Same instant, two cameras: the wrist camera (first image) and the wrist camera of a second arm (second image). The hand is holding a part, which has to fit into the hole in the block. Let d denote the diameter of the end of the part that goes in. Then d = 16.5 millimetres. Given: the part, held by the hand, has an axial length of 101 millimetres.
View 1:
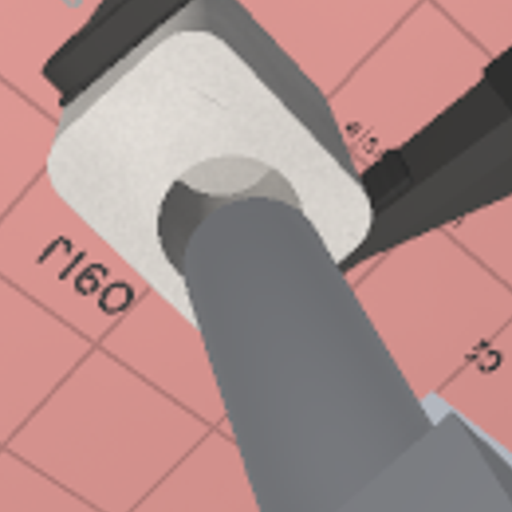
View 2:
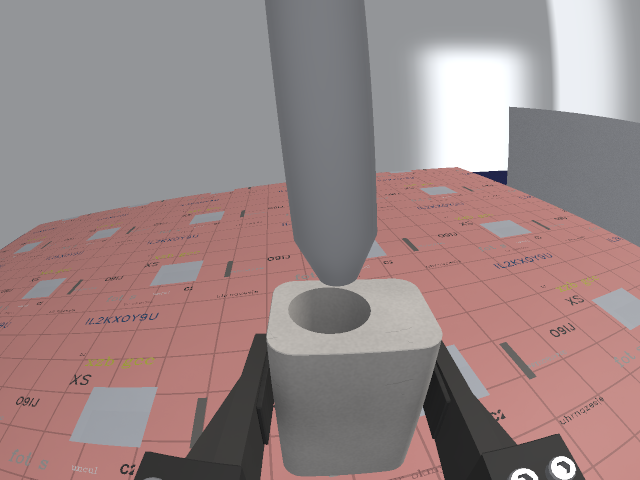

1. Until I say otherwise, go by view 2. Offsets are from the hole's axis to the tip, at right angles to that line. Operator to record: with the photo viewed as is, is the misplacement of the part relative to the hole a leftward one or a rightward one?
Rightward
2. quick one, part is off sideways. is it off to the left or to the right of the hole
to the right
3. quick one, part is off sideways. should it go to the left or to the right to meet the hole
to the left
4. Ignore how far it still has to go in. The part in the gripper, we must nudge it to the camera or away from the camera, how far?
Away from the camera, 2.1 mm.
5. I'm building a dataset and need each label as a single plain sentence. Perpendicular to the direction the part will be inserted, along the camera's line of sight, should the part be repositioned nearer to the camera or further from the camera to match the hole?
It should be repositioned further from the camera.
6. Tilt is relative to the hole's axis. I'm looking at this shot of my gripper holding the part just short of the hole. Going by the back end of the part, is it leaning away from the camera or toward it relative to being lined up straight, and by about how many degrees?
Toward the camera, 5°
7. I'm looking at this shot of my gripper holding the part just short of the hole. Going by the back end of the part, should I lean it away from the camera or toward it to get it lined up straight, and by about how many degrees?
Away from the camera, 5°
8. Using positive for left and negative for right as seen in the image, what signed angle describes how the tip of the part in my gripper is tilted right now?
-5°
